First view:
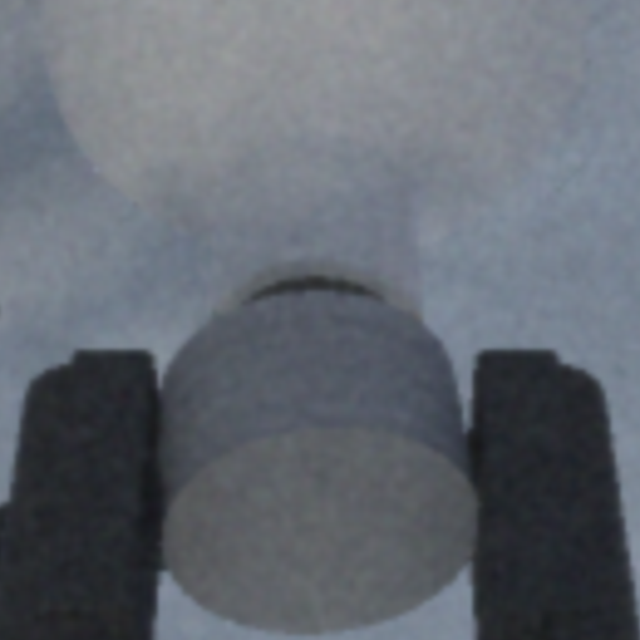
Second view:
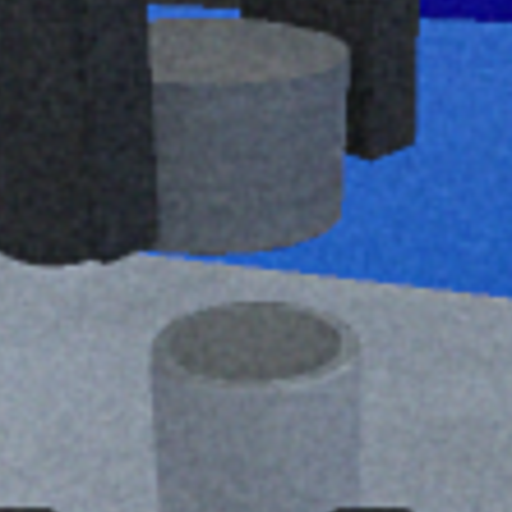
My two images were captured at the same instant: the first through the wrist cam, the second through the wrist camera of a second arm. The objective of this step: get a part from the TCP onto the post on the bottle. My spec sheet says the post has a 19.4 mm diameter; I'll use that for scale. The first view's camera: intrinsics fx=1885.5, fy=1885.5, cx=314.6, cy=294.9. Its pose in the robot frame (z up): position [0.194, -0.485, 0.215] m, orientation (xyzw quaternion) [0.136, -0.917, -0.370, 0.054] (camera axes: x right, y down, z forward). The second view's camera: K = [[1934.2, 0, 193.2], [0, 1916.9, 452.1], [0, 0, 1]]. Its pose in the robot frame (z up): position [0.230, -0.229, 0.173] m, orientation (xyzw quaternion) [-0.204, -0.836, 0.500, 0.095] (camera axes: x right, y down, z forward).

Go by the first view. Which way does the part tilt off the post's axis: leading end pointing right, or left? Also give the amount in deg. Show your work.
Leading end at [307, 398]
10 mm back along its center line: [317, 490]
If it were straight, that would be at [306, 491]
The difference has a component of 10.4 px right
At about 12.74 px/mm, that's 10.4 / 12.74 = 0.8 mm
Its back end leans asin(0.8 / 10) = 5° that way, so its leading end points left
Answer: 5 degrees left
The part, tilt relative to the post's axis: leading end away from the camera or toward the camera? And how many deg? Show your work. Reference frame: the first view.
Leading end at [307, 398]
10 mm back along its center line: [317, 490]
If it were straight, that would be at [306, 491]
The difference has a component of 1.0 px toward the camera
At about 8.26 px/mm, that's 1.0 / 8.26 = 0.1 mm
Its back end leans asin(0.1 / 10) = 1° that way, so its leading end points away from the camera
Answer: 1 degree away
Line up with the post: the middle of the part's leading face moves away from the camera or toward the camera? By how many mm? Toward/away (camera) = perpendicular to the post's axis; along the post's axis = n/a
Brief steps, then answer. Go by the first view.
The first view: leading end at [307, 398], post at [315, 341]
The second view: leading end at [204, 211], post at [254, 343]
Let g be the gap along the axis, d the offset away from the first view's camera, and s the offset to the right in the first view
s ≈ -0.7 mm
In the first view it looks 4.7 mm out along the axis: 0.71 g + 0.7 d = 4.7
In the second view it looks 12.0 mm out along the axis: 0.9 g - 0.31 d + 0.3 s = 12.0
Solving: g = 11.8 mm, d = -5.2 mm
Answer: 5.2 mm away
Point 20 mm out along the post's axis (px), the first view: [315, 516]
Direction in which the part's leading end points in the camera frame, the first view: [-0.08, -0.68, 0.73]
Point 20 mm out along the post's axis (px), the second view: [247, 134]
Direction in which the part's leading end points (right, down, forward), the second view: [-0.01, 0.91, 0.42]
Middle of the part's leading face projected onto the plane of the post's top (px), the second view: [209, 329]
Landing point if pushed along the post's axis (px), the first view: [307, 298]
